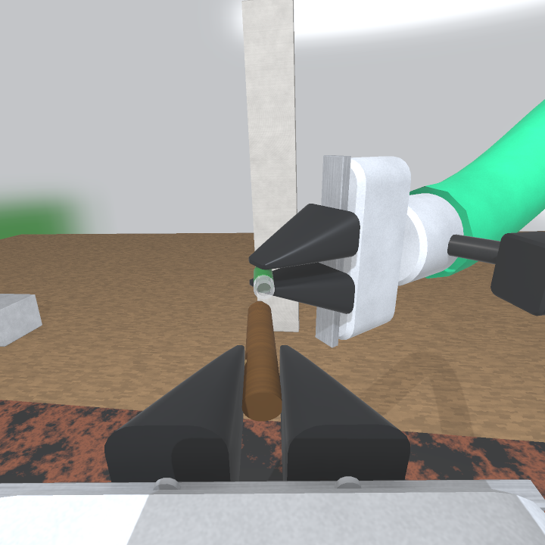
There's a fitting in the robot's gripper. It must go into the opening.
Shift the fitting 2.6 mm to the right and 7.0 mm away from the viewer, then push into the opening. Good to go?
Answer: No. That move goes the wrong way. Shift the fitting 2.6 mm to the right and 7.0 mm toward the viewer. Then push it straight in.
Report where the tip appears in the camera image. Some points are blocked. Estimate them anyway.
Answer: (259, 306)
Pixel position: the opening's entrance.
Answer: (264, 289)
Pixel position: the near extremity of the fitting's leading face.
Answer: (259, 300)
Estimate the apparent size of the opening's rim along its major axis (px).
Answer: 14 px
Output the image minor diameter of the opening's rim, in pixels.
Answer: 13 px
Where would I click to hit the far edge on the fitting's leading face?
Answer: (259, 311)
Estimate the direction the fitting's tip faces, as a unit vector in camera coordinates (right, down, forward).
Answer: [-0.05, -0.34, 0.94]
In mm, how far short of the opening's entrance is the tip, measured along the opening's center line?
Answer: 2.5 mm
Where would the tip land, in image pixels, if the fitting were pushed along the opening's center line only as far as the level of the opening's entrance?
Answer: (259, 303)
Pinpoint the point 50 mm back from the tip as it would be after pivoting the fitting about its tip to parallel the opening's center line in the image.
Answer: (261, 371)
